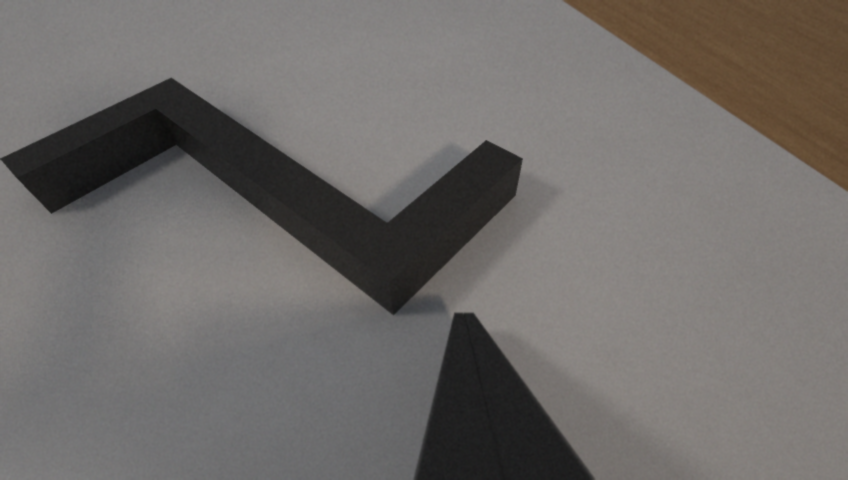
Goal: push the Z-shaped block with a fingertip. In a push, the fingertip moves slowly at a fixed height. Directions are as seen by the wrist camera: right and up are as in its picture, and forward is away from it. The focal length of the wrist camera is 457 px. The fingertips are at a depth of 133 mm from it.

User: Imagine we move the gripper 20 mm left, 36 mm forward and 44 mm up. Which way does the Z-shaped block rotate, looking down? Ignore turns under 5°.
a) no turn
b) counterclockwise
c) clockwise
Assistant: b
